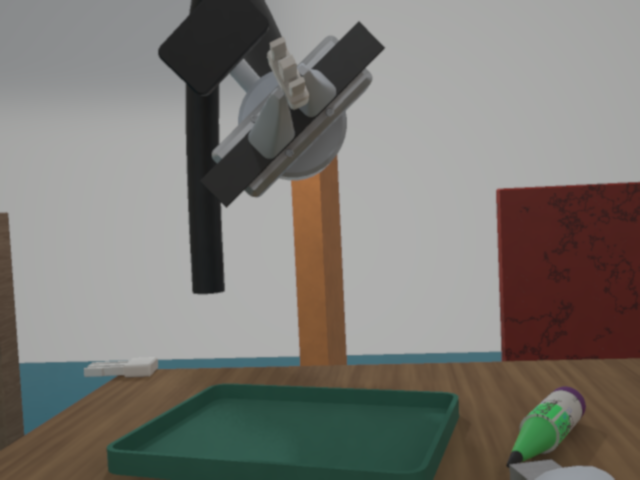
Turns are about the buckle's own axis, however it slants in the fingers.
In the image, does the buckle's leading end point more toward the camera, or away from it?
Toward
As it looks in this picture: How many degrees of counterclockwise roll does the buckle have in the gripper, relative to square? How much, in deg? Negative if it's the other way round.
-19.1
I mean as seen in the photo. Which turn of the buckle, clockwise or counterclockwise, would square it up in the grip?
Counterclockwise
